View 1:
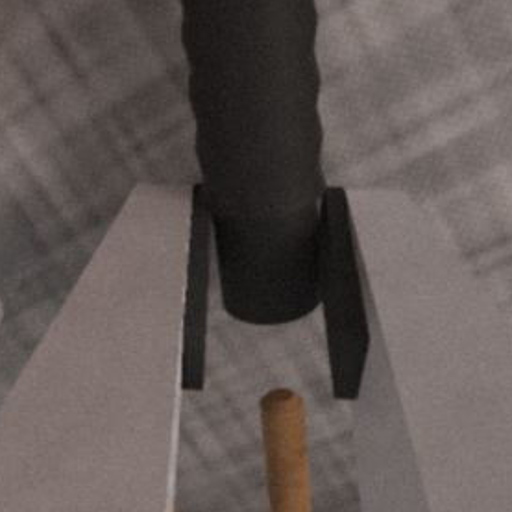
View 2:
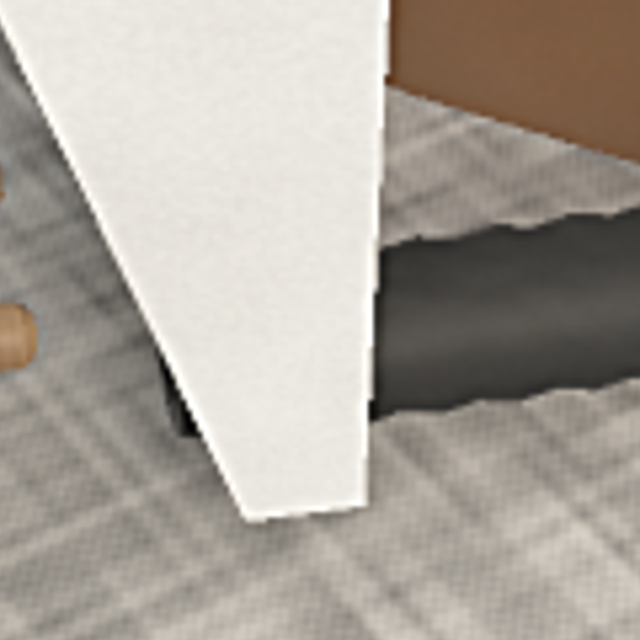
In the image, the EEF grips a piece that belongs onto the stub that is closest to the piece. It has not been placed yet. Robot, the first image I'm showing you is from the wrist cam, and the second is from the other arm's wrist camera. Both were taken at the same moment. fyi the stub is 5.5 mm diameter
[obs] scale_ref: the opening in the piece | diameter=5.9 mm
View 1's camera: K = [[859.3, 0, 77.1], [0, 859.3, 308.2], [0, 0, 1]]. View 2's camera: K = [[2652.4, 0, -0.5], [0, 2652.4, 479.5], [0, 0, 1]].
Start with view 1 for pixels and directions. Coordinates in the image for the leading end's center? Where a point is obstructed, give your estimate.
[271, 300]
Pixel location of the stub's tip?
[280, 394]
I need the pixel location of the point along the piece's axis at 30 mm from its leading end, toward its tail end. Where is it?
[251, 66]
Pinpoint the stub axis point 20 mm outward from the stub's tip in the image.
[268, 252]
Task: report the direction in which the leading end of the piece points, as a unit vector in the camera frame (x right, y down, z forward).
[0.18, 0.85, 0.49]
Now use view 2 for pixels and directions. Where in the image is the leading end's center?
[167, 363]
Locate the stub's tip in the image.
[35, 333]
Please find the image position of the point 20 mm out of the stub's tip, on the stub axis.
[284, 304]
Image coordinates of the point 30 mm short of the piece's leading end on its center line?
[531, 309]
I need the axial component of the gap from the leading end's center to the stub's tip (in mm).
10.8 mm
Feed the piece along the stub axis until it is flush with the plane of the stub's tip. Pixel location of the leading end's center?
[35, 379]
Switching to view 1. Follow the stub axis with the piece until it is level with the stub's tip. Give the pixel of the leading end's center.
[277, 372]
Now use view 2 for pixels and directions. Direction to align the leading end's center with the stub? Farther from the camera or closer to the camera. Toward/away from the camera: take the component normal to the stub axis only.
Closer
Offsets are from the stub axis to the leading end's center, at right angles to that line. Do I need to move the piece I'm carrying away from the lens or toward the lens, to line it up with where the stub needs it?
I need to move it toward the lens.
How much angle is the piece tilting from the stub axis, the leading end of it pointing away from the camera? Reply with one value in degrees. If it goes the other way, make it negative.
2
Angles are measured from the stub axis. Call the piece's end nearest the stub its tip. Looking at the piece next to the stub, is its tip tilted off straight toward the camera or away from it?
Its tip is tilted off away from the camera.
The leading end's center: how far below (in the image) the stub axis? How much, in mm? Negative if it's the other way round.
3.6
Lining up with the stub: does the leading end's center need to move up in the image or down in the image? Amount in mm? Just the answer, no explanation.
Up, 3.6 mm
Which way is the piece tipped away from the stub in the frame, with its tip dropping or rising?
dropping
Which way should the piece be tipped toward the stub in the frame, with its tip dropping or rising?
rising
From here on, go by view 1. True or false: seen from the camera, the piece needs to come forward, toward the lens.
True
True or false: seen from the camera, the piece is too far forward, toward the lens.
False
